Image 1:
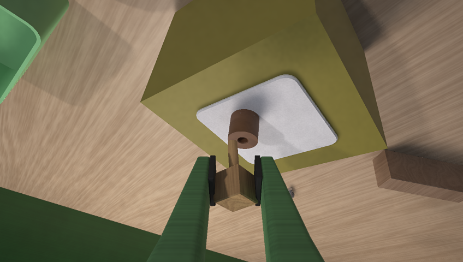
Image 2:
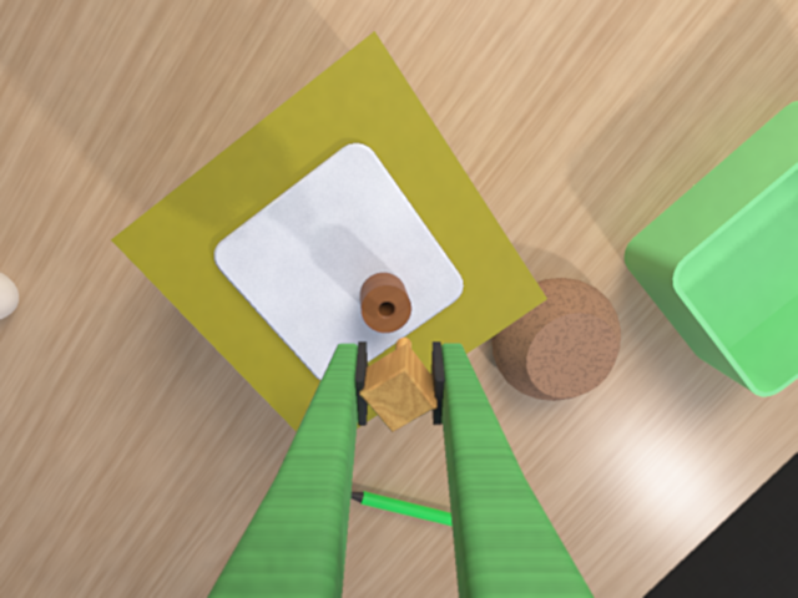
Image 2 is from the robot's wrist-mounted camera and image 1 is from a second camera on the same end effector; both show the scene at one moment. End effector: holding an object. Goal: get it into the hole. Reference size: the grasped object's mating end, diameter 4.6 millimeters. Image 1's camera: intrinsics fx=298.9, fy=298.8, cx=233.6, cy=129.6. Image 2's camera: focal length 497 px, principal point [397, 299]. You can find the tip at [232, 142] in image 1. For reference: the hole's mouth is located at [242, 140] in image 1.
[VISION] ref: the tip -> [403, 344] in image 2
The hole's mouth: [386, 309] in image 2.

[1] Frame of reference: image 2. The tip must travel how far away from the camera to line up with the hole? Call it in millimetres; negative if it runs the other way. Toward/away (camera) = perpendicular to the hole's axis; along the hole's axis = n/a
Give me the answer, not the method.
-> -9.2
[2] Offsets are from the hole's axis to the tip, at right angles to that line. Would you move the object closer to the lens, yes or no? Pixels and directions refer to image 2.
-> Yes
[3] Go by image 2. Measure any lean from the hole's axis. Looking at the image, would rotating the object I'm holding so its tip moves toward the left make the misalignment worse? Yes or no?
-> No
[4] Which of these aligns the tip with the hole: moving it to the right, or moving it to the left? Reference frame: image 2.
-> Left
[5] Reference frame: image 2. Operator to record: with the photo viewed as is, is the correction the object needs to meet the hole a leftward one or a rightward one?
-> Leftward
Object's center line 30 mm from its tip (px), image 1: [236, 201]
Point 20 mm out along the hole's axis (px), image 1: [239, 175]
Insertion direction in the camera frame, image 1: [0.10, -0.80, 0.59]
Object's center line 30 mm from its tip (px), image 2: [398, 399]
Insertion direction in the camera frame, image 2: [-0.10, -0.32, 0.94]
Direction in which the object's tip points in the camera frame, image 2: [0.05, -0.36, 0.93]
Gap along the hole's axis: 7.5 mm
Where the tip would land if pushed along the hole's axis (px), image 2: [401, 334]
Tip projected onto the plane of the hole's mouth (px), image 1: [234, 130]
